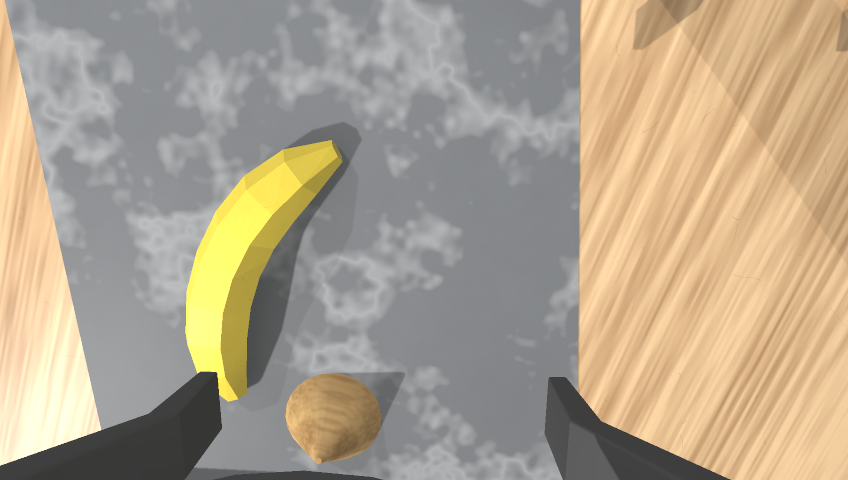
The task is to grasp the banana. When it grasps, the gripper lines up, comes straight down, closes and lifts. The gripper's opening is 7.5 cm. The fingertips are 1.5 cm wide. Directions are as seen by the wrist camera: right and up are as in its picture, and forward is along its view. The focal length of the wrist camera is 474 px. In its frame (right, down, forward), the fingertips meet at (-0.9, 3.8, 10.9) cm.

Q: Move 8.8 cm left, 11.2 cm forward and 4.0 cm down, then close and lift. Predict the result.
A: The fingers miss it, and close on air.

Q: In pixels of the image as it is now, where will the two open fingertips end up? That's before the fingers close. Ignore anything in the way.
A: (135, 404) and (295, 407)

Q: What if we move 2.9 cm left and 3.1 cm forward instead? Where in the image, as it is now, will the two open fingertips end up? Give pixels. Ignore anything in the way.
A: (168, 365) and (422, 369)

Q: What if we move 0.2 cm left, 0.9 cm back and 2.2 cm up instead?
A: (189, 309) and (546, 315)

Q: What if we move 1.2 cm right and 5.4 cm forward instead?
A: (323, 347) and (541, 350)

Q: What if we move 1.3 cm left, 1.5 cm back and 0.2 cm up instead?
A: (122, 418) and (500, 425)

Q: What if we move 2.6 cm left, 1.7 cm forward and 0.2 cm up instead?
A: (147, 373) and (430, 377)

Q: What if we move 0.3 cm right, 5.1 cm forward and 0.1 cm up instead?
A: (294, 346) and (516, 349)

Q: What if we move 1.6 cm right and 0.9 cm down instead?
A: (289, 439) and (616, 445)
